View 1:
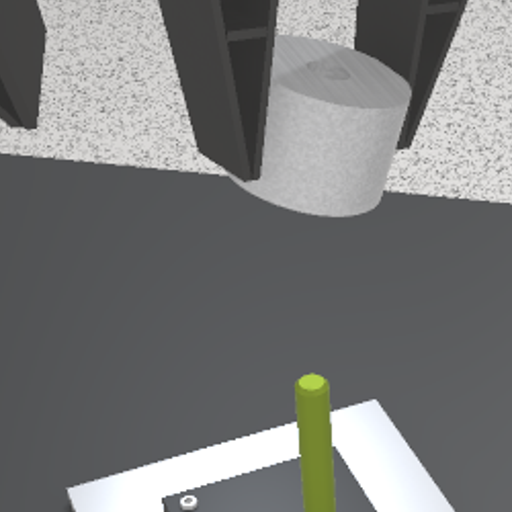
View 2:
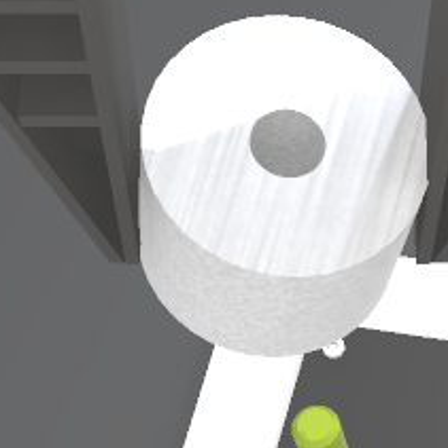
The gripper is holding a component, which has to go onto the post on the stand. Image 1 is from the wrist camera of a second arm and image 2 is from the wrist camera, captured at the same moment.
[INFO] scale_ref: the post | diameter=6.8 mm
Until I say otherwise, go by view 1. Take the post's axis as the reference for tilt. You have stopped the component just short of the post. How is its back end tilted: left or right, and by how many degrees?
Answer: Right, 17°
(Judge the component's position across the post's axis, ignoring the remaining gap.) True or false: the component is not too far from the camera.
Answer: False
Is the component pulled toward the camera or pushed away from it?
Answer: pushed
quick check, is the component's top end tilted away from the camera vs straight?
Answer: yes
